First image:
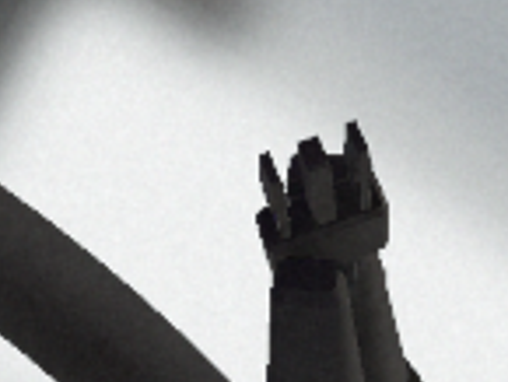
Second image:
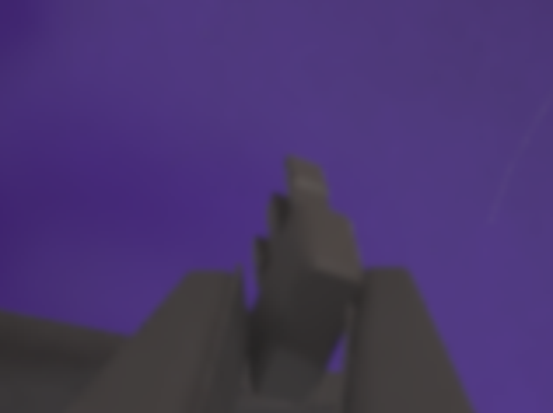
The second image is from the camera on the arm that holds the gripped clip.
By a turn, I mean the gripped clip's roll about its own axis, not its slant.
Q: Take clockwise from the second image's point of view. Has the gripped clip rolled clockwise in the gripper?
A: yes

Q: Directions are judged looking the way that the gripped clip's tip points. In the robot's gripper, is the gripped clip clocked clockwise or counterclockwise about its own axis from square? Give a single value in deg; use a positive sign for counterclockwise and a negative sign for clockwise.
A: -26.1

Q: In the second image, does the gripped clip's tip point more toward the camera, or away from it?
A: away
